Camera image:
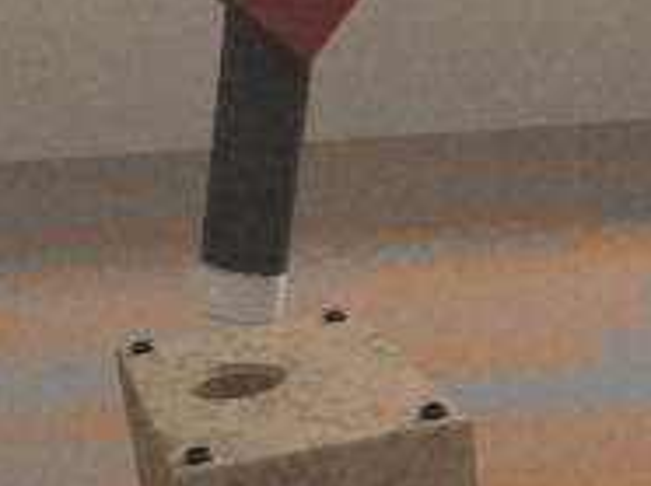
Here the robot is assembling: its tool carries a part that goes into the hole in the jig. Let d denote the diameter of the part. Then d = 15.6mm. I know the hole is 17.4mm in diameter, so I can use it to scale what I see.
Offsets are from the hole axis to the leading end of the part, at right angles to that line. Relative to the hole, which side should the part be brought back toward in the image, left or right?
Left
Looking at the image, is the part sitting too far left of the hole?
No
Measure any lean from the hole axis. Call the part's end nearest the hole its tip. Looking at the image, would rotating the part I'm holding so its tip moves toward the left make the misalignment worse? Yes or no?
Yes
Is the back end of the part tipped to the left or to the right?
right
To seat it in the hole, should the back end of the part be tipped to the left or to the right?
left
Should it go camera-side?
No.
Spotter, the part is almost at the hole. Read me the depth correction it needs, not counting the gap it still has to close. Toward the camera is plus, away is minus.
-11.3 mm
